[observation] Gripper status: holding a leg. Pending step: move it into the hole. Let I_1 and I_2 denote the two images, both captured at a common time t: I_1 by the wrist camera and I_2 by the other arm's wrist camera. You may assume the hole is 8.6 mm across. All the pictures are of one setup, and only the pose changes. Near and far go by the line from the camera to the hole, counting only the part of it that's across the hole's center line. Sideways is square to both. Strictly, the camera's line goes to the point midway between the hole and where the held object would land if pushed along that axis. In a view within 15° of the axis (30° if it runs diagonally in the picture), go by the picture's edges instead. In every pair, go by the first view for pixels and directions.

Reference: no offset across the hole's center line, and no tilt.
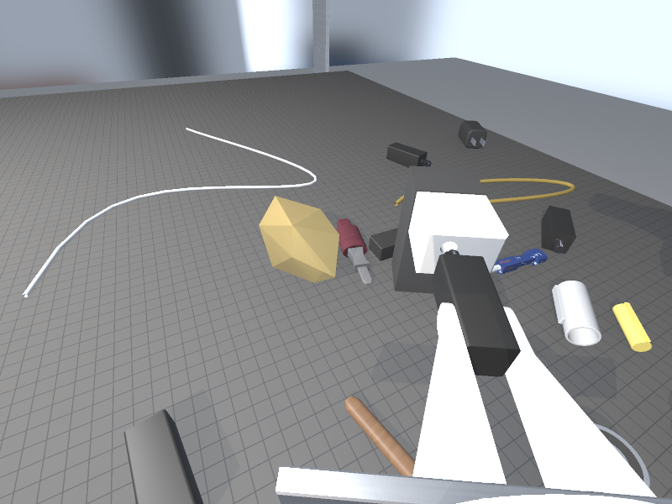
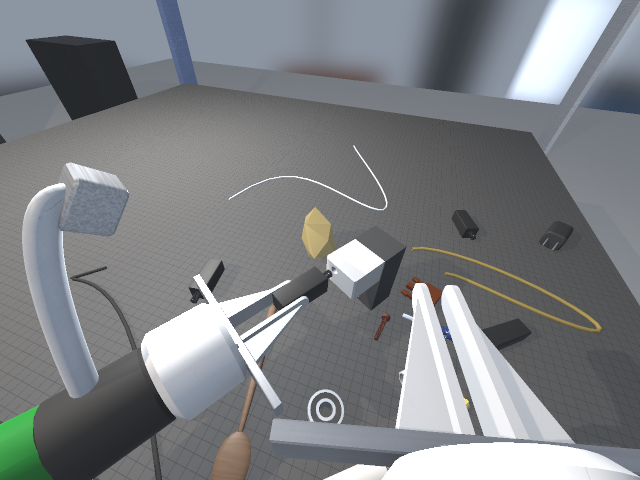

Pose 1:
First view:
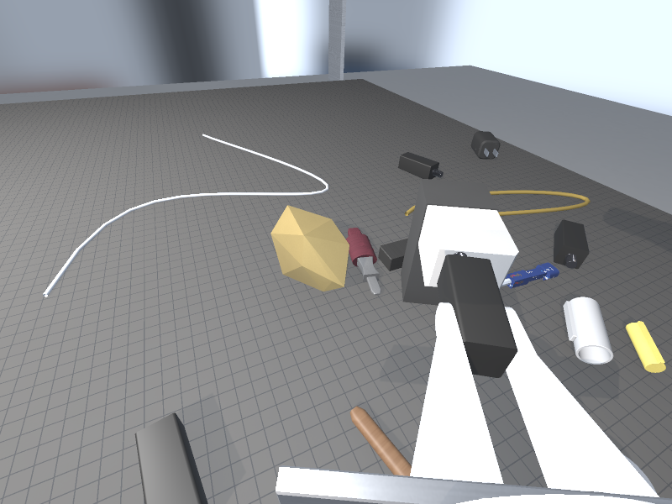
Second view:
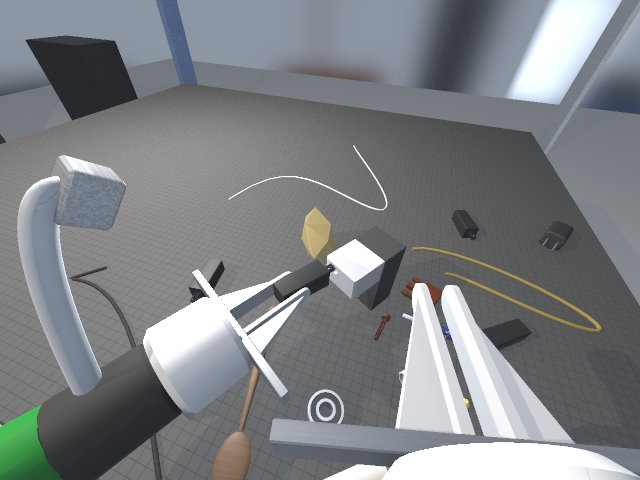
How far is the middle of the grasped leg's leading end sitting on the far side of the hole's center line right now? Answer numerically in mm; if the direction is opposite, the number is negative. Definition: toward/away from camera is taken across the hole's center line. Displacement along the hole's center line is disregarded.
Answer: -5

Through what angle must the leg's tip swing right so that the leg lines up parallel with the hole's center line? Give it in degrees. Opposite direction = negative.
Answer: -2

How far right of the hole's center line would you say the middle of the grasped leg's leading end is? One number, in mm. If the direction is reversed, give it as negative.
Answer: 1

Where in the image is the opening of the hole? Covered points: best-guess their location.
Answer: (458, 262)

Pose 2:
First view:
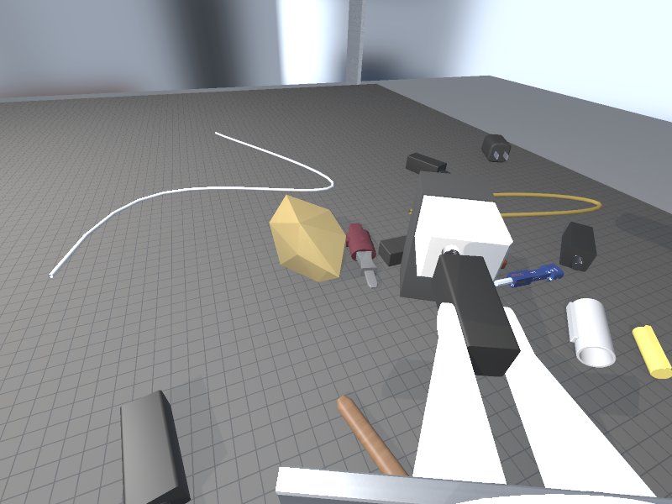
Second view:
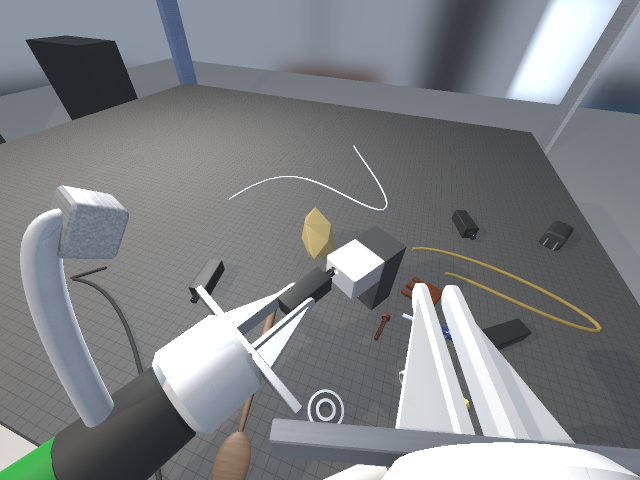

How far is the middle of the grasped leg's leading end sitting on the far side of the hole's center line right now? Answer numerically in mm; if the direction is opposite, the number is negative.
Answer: 0

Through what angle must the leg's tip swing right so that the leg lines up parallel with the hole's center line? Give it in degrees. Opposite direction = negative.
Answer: 4

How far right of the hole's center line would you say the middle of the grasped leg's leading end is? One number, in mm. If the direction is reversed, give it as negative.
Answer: 0

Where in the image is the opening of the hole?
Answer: (450, 251)

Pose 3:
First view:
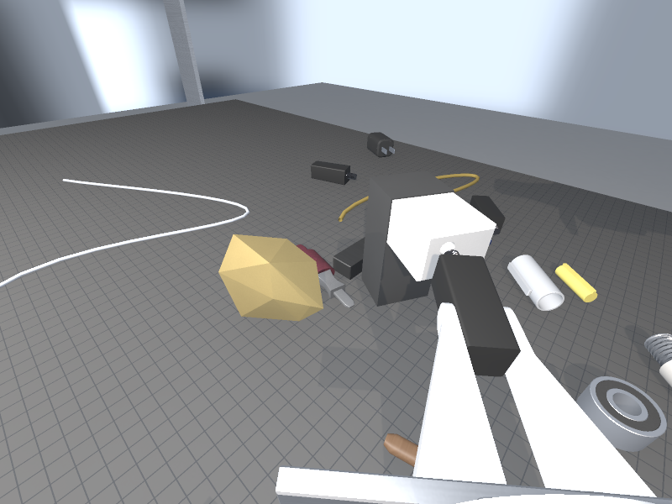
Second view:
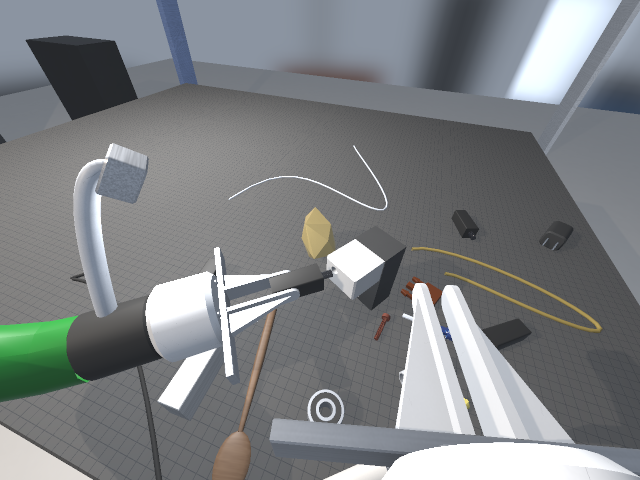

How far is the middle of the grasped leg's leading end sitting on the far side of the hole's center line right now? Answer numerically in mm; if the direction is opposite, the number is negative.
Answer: 1

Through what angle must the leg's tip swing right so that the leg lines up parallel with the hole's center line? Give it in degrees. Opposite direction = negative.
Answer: -17

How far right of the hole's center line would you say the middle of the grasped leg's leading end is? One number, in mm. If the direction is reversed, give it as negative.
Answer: -1

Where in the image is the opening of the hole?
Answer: (447, 248)
